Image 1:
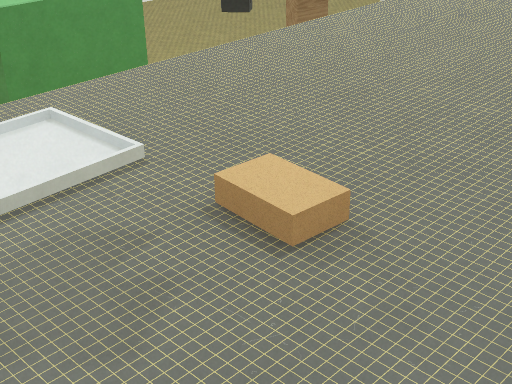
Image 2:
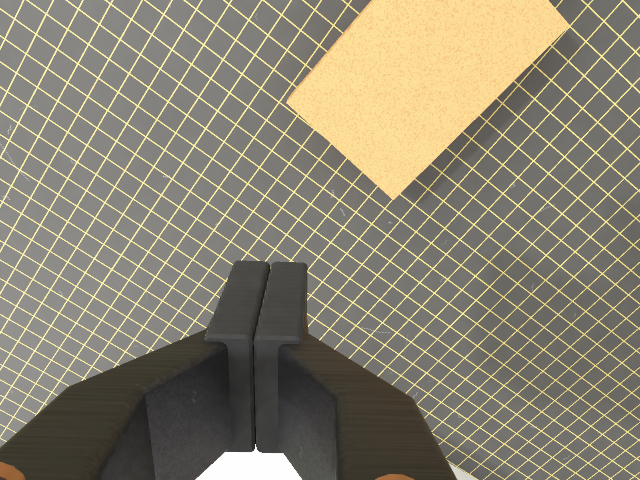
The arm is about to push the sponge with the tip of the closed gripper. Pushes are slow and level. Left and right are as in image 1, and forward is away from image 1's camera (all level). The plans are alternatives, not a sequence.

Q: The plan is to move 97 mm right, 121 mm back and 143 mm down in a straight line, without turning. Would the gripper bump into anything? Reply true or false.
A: false

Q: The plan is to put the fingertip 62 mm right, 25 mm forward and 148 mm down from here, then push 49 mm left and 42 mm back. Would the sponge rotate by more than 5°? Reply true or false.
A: true

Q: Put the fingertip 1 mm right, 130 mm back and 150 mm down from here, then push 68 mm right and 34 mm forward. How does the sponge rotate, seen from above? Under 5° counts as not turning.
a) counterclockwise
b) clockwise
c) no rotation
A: a

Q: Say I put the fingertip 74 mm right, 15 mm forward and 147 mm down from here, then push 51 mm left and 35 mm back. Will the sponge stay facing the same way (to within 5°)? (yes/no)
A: no

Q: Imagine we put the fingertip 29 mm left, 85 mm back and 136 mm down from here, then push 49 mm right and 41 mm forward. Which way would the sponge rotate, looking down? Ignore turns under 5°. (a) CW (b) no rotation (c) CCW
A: a

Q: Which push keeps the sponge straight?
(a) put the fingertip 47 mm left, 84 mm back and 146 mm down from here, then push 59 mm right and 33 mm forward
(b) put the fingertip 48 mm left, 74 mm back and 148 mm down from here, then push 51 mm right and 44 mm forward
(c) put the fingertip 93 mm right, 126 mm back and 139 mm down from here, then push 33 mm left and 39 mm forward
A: (c)
